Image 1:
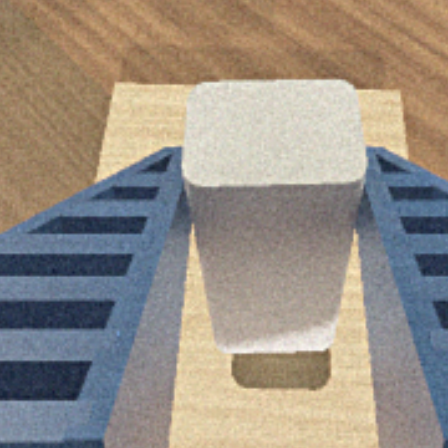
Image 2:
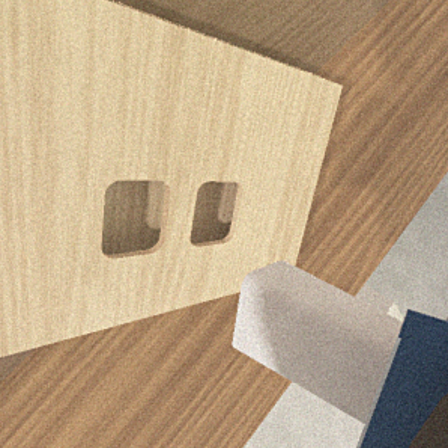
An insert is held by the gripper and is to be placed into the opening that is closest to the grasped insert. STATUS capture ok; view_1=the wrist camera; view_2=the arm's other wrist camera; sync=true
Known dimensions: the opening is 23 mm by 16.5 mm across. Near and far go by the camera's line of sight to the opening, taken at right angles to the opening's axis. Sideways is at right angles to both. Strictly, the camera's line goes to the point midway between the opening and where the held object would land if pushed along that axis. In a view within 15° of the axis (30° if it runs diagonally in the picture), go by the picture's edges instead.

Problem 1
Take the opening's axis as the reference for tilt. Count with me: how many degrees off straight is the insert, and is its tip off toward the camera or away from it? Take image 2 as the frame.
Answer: 4.9 degrees, toward the camera.

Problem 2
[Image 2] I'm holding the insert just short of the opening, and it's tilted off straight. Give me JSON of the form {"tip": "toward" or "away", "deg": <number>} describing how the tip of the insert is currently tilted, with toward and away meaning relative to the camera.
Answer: {"tip": "toward", "deg": 4.9}

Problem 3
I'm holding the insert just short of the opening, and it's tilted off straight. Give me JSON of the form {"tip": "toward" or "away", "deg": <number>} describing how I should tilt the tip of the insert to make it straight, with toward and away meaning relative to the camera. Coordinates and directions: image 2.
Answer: {"tip": "away", "deg": 4.9}

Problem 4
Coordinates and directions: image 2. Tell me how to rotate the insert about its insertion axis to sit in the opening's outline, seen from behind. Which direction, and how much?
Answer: Clockwise, 2.6 degrees

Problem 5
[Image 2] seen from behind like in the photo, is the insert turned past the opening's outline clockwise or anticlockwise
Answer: anticlockwise

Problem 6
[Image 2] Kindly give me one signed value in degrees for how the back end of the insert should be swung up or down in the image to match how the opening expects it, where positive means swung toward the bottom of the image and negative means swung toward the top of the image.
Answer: +5.6°

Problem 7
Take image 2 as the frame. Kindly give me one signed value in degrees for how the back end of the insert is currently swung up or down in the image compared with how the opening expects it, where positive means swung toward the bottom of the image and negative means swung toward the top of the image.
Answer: -5.6°

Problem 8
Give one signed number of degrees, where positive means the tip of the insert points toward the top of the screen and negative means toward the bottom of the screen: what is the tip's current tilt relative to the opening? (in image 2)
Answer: -5.6

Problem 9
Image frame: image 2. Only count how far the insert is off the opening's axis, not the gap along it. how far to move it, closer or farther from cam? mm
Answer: farther, 3.3 mm

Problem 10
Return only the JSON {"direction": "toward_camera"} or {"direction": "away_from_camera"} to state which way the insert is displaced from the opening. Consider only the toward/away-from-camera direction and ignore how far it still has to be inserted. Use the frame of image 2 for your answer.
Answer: {"direction": "toward_camera"}

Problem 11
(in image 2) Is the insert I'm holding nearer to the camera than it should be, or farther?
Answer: It's nearer than it should be.
